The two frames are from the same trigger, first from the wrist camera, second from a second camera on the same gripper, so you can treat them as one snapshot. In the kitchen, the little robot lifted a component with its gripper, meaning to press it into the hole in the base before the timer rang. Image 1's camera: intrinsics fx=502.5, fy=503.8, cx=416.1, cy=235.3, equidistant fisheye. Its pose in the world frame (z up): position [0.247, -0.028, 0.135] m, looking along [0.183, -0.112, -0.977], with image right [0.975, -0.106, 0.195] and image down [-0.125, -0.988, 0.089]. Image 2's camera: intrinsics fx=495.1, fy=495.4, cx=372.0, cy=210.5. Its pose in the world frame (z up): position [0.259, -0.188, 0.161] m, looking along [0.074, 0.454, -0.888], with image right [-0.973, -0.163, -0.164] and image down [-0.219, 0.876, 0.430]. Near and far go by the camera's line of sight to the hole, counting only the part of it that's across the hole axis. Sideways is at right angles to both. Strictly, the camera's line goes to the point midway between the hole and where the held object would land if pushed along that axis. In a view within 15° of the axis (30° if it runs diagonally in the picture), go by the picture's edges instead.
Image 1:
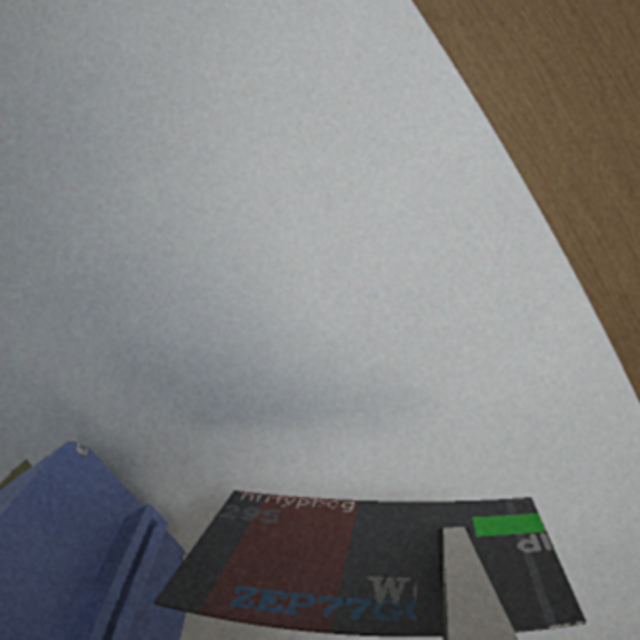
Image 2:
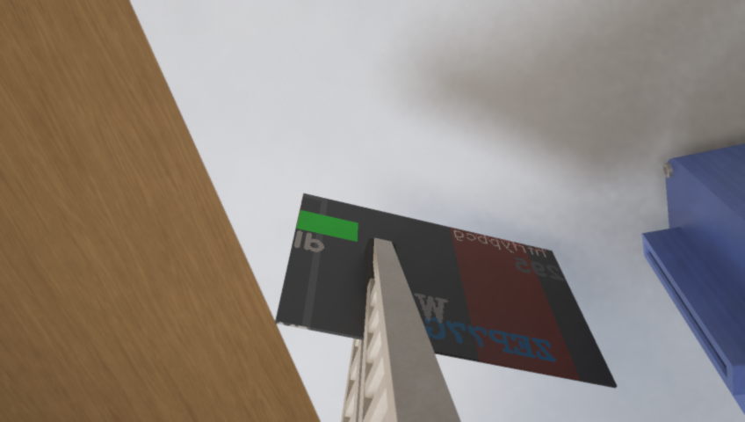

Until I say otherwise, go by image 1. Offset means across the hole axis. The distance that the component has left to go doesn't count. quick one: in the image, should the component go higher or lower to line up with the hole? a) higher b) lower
b
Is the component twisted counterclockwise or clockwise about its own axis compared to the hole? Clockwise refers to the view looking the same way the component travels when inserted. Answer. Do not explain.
Clockwise
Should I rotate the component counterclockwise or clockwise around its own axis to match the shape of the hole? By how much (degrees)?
Counterclockwise, 9 deg
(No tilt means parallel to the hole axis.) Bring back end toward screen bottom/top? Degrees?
Toward screen top, 34°
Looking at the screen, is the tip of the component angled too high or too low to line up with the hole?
Too high
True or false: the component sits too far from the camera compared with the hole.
True
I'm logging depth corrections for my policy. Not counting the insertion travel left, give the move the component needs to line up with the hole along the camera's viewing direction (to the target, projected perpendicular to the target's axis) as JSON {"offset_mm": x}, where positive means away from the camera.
{"offset_mm": -1.4}
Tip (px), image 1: (199, 539)
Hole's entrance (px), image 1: (132, 576)
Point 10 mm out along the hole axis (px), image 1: (156, 564)
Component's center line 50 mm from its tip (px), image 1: (402, 557)
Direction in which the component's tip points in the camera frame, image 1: [-1.00, 0.00, 0.00]
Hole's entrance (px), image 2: (678, 299)
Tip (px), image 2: (579, 309)
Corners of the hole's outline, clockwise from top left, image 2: (646, 246), (724, 366), (725, 373), (646, 252)
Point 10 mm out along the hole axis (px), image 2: (639, 304)
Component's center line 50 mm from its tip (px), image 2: (418, 274)
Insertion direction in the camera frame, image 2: [0.94, -0.20, -0.27]
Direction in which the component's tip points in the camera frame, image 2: [0.96, 0.22, 0.15]
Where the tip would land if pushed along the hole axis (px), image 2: (676, 295)
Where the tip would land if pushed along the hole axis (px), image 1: (133, 572)
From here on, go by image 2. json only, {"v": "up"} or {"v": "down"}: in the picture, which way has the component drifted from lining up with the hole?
{"v": "up"}
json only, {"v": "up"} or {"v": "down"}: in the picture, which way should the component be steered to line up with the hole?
{"v": "down"}
